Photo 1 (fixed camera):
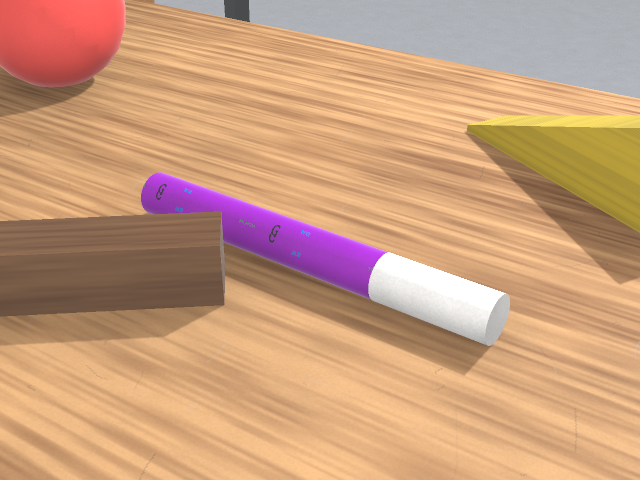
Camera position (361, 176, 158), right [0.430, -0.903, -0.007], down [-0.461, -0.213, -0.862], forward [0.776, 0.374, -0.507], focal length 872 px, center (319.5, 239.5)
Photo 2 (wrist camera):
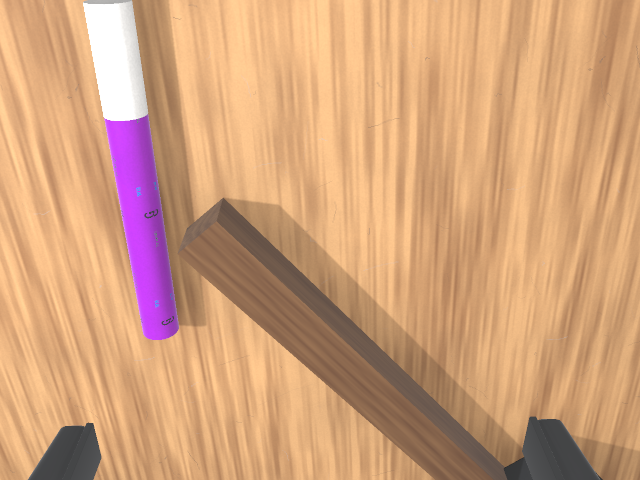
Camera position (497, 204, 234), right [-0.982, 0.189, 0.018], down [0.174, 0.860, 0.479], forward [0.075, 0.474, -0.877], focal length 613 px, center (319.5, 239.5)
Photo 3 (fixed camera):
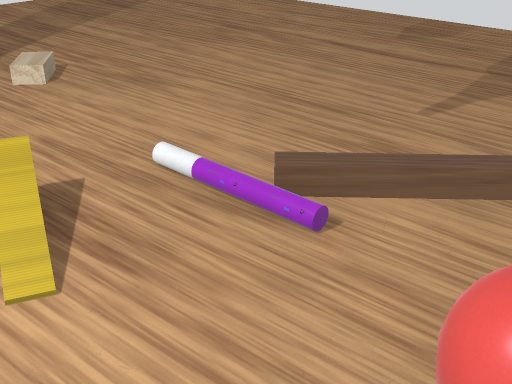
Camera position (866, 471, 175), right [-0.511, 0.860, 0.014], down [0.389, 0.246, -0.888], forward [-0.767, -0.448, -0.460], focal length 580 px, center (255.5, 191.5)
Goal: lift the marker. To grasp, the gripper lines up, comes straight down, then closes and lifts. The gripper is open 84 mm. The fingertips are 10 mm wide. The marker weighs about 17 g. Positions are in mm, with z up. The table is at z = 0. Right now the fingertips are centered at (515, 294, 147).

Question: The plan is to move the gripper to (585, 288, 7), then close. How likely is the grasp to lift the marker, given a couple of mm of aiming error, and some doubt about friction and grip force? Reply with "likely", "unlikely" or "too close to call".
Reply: likely
